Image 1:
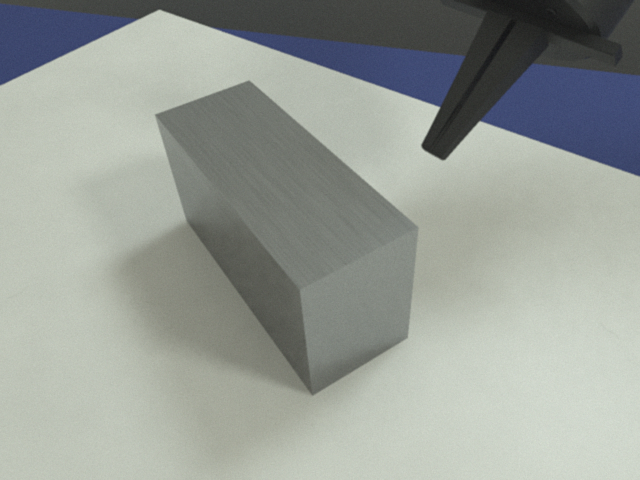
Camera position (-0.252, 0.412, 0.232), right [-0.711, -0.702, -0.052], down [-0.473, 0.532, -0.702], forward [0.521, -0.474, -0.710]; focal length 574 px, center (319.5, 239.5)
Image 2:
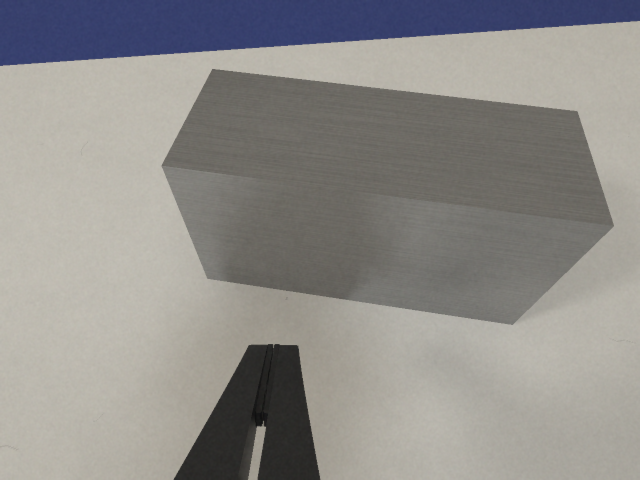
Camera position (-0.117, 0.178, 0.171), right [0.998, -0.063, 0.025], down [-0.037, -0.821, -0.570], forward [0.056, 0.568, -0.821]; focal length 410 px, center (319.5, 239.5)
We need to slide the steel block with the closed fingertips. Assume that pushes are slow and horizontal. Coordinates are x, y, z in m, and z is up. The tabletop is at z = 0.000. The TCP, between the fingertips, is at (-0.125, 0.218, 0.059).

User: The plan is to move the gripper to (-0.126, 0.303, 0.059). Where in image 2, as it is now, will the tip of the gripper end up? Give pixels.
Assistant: (271, 142)

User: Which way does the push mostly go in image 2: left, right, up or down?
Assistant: up

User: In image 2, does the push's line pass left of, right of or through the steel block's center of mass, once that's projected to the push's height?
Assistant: Left of it

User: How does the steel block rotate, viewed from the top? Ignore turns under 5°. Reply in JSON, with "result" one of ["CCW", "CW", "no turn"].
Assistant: {"result": "CW"}

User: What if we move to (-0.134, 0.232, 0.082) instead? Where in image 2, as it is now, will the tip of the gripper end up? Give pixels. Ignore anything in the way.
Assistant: (230, 267)

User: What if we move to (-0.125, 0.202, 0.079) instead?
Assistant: (268, 391)
